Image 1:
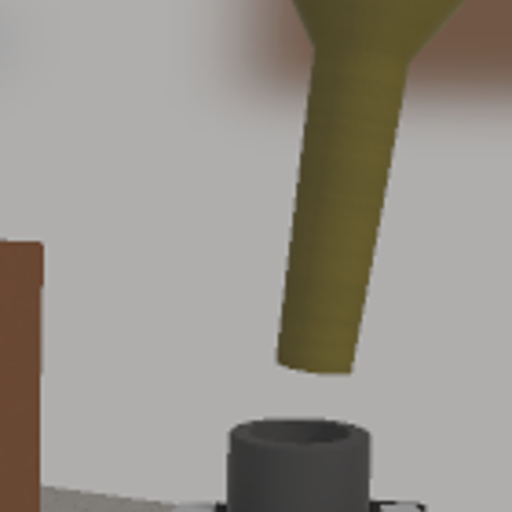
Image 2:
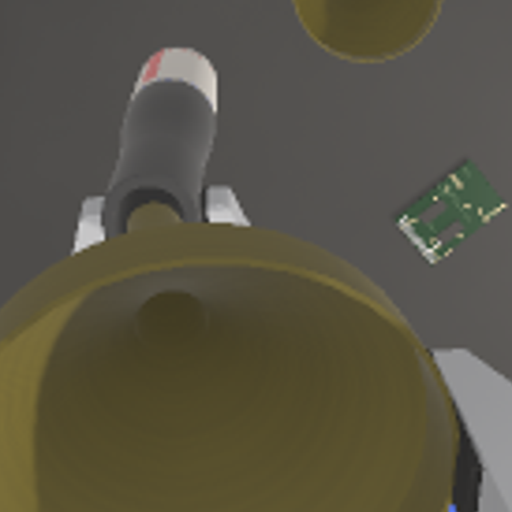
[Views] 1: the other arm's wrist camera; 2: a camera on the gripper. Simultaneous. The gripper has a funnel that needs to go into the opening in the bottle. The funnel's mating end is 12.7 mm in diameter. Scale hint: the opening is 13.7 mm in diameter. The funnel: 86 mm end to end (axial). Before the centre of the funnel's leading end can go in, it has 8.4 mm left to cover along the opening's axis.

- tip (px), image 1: (313, 367)
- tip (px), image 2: (154, 228)
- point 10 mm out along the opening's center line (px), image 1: (301, 356)

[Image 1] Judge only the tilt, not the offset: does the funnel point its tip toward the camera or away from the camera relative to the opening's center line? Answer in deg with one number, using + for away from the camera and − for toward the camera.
0

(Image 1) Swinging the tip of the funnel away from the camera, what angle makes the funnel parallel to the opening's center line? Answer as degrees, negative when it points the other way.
0
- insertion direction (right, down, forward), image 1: [-0.02, 1.00, 0.01]
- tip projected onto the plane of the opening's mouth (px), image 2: (157, 213)
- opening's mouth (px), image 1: (299, 431)
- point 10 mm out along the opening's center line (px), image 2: (145, 239)
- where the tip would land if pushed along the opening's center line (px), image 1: (312, 429)

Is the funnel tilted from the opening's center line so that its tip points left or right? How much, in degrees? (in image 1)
left, 8°

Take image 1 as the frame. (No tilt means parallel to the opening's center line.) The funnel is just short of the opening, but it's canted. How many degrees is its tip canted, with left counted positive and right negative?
+8°

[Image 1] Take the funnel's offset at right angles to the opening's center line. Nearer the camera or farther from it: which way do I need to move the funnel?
Nearer the camera.

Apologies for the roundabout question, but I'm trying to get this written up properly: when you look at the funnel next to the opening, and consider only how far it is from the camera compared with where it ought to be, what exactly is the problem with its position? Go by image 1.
It's too far from the camera
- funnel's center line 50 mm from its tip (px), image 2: (177, 351)
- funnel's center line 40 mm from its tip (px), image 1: (360, 65)
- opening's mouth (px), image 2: (149, 220)
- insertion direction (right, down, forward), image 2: [0.01, -0.22, 0.98]
